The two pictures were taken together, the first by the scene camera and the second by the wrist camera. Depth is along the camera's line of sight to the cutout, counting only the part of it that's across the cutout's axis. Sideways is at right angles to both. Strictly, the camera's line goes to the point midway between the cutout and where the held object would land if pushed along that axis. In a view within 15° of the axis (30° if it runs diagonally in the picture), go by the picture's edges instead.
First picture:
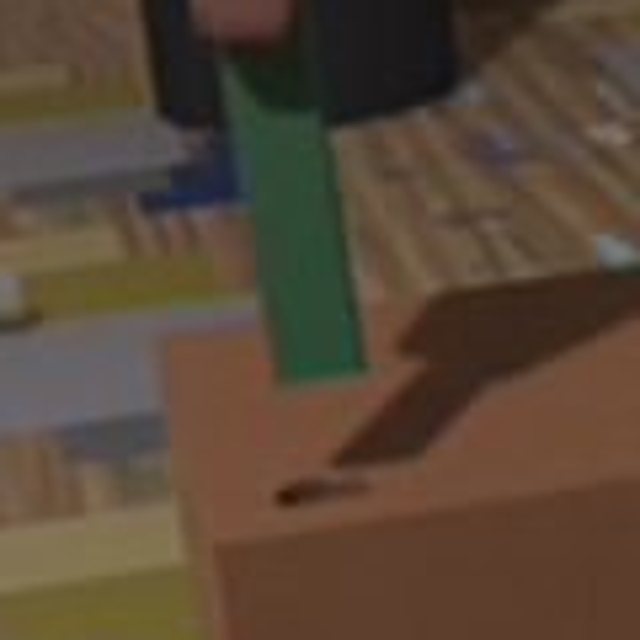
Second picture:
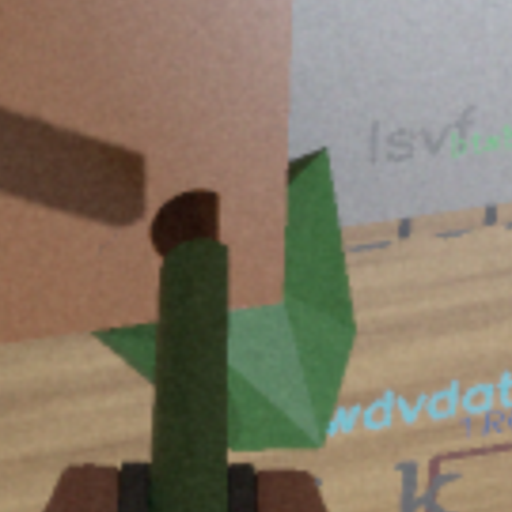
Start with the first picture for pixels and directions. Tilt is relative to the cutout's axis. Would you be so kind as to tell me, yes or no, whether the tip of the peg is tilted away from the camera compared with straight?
No
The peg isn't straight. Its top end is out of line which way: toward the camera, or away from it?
away
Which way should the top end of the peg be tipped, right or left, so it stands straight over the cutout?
It should be tipped right.
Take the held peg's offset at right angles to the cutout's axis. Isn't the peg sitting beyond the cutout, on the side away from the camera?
Yes
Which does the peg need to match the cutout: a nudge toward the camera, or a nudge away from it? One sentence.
It needs a nudge toward the camera.
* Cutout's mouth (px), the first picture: (323, 491)
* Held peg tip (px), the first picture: (321, 378)
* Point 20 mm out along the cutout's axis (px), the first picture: (291, 256)
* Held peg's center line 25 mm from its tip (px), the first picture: (269, 72)
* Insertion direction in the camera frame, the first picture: [0.07, 0.93, 0.36]
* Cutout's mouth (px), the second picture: (193, 228)
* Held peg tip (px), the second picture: (203, 275)
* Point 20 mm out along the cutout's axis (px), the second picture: (252, 355)
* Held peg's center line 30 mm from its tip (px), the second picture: (197, 500)
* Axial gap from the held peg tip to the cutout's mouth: 9 mm
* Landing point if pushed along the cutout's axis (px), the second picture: (177, 219)
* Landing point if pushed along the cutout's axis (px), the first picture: (335, 483)
